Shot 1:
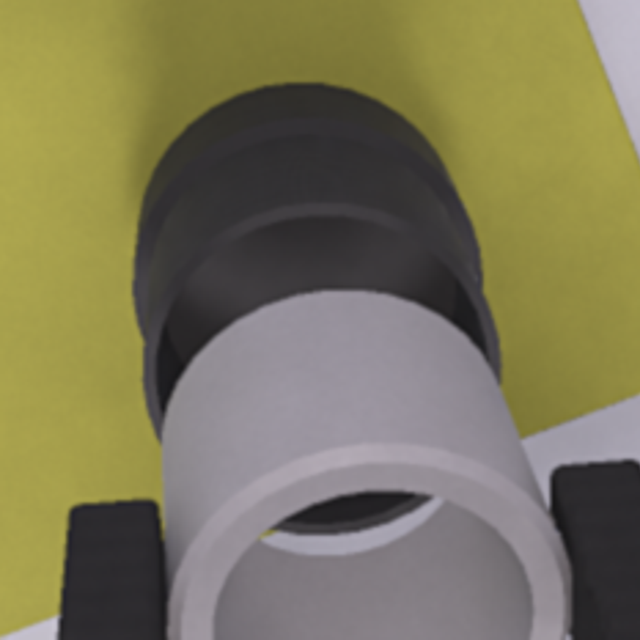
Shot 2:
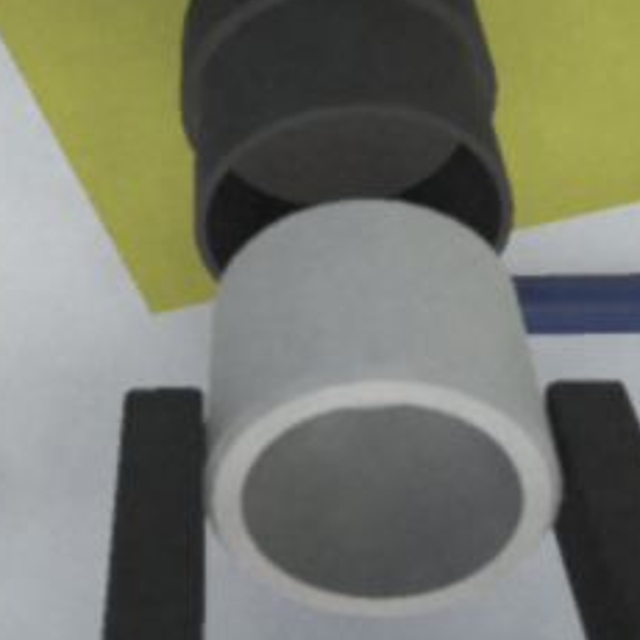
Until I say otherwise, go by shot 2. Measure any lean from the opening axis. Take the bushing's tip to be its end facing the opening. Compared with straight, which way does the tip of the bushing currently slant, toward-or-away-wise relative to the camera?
Away from the camera
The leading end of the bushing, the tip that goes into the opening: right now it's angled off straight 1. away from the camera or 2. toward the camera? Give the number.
1
